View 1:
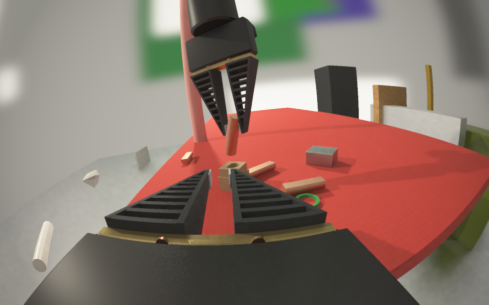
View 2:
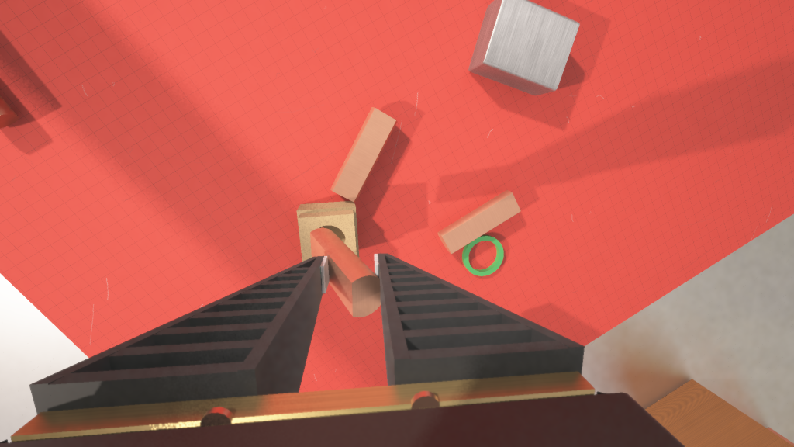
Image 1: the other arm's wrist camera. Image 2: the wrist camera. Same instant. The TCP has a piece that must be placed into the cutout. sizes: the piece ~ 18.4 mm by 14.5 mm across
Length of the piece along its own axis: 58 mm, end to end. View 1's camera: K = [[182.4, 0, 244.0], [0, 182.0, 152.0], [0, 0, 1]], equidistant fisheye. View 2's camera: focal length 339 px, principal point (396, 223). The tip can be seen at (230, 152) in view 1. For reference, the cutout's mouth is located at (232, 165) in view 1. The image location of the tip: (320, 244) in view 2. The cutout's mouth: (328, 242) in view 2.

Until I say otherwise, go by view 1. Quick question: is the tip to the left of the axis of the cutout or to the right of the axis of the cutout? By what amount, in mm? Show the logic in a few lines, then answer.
Tip at (230, 152), cutout at (232, 165)
Gap along the axis ≈ 18.6 mm
Pushed straight in, it lands at (231, 164)
Its miss has a component of 0.5 px left
Scale that way ≈ 0.66 px/mm
Offset = 0.5 / 0.66 = 0.8 mm
So: 0.8 mm left
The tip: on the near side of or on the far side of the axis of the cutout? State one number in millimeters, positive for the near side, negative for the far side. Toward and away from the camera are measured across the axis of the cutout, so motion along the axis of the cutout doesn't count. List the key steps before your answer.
View 1: tip at (230, 152), cutout at (232, 165)
View 2: tip at (320, 244), cutout at (328, 242)
Let g be the gap along the axis, d the offset away from view 1's camera, and s the offset to the right in view 1
s ≈ -0.7 mm
In view 1 it looks 19.4 mm out along the axis: 0.94 g + 0.34 d = 19.4
In view 2 it looks 1.4 mm out along the axis: 0.28 g - 0.75 d - 0.6 s = 1.4
Solving: g = 18.6 mm, d = 5.6 mm
So: -5.6
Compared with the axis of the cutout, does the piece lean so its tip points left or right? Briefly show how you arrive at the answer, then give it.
Tip at (230, 152)
50 mm back along its center line: (233, 121)
If it were straight, that would be at (225, 119)
The difference has a component of 7.9 px right
At about 0.71 px/mm, that's 7.9 / 0.71 = 11.1 mm
Its rear end leans asin(11.1 / 50) = 13° that way, so its tip points left
So: Left
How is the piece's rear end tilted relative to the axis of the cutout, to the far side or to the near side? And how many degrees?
16° to the near side
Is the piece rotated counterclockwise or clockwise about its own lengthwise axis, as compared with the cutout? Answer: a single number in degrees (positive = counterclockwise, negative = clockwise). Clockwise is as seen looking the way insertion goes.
-2
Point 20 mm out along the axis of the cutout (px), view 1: (230, 152)
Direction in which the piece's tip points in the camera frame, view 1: [-0.14, 0.85, 0.51]
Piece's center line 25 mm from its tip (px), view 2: (336, 262)
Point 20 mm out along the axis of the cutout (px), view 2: (327, 252)
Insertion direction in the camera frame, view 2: [-0.17, -0.23, 0.96]
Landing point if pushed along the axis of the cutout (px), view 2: (322, 235)
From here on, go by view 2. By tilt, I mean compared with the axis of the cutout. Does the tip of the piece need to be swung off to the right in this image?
Yes.
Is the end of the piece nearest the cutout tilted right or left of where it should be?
left
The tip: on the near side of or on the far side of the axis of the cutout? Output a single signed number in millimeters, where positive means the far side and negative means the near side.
-3.8
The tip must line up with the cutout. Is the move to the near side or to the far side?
Far side
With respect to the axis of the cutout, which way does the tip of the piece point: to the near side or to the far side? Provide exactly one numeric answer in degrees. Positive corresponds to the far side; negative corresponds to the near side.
-4
